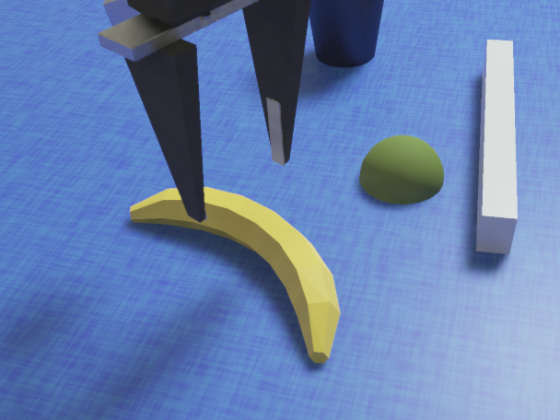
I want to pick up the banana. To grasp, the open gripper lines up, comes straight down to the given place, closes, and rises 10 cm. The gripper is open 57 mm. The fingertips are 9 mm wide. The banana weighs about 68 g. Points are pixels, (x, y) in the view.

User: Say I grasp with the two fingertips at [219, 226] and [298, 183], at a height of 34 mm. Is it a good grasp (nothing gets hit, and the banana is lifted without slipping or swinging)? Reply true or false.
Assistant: false
